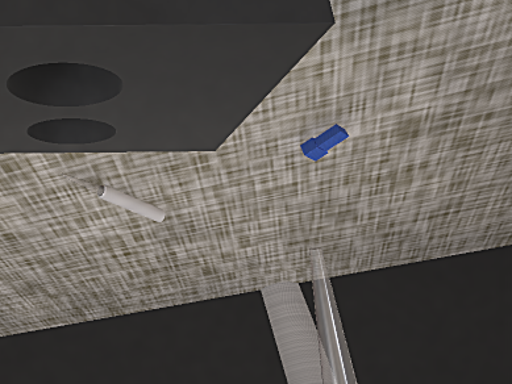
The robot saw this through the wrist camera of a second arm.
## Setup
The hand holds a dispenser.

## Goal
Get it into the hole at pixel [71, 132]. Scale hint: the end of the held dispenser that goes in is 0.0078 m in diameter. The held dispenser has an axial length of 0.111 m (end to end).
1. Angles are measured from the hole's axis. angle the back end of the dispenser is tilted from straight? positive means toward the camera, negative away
-11°
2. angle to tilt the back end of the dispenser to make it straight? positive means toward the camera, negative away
+11°
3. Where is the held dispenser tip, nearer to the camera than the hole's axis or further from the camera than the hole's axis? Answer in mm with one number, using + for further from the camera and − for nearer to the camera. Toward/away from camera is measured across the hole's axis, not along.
+9.9
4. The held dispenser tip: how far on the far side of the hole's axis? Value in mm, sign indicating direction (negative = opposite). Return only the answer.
+9.9
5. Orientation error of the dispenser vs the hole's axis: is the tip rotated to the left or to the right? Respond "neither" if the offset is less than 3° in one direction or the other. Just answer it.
neither
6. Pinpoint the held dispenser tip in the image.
(315, 248)
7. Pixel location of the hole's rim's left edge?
(29, 135)
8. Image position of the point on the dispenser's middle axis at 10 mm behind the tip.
(330, 332)
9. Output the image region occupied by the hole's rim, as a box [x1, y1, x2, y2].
[26, 118, 116, 144]
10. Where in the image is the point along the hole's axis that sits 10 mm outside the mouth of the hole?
(71, 207)
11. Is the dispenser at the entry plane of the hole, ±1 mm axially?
No
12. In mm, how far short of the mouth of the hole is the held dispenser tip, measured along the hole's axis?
15.1 mm
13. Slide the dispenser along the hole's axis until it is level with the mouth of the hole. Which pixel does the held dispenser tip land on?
(293, 137)
